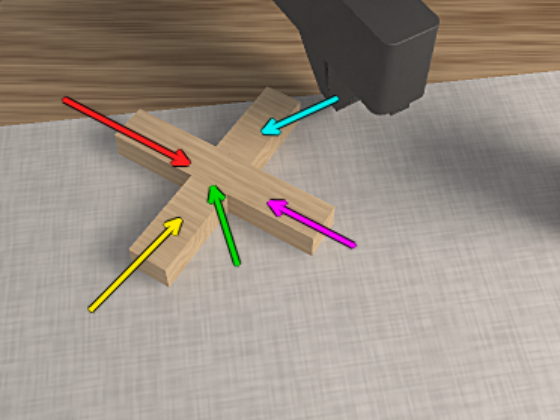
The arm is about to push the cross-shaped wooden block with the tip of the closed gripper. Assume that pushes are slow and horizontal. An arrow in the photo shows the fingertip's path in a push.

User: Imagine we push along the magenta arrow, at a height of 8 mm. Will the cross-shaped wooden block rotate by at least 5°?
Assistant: No
